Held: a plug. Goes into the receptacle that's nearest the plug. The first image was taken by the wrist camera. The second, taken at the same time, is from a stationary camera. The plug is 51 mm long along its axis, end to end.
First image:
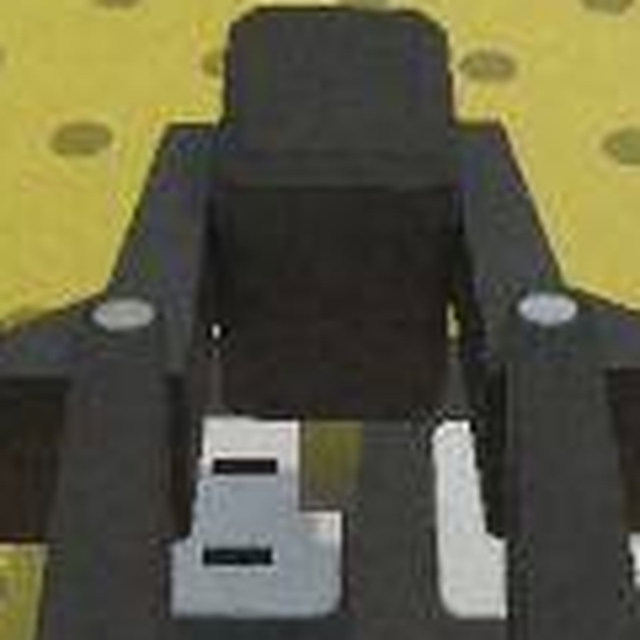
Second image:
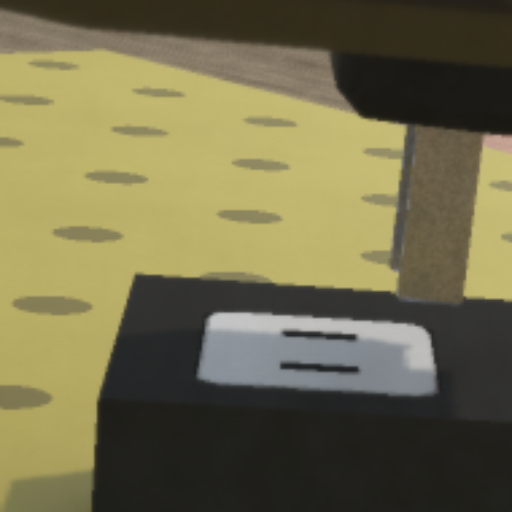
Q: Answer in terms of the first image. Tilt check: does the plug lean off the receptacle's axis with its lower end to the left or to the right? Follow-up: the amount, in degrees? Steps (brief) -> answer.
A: Lower end at (326, 463)
50 mm back along its center line: (338, 83)
If it were straight, that would be at (320, 86)
The difference has a component of 18.1 px to the right
At about 10.4 px/mm, that's 18.1 / 10.4 = 1.7 mm
Its tail end leans asin(1.7 / 50) = 2° that way, so its lower end points to the left
So: left, 2°

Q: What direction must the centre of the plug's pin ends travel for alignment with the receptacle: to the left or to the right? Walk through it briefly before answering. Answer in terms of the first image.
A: Lower end at (326, 463), receptacle at (240, 509)
Gap along the axis ≈ 7.3 mm
Pushed straight in, it lands at (327, 510)
Its miss has a component of 86.5 px to the right
Scale that way ≈ 8.99 px/mm
Offset = 86.5 / 8.99 = 9.6 mm
So: left
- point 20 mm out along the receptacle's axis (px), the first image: (234, 375)
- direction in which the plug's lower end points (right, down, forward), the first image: [-0.03, 0.88, 0.47]
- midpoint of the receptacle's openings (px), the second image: (319, 351)
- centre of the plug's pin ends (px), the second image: (424, 287)
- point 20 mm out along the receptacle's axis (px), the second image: (335, 154)
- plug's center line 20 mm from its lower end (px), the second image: (448, 91)
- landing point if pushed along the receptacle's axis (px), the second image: (418, 357)
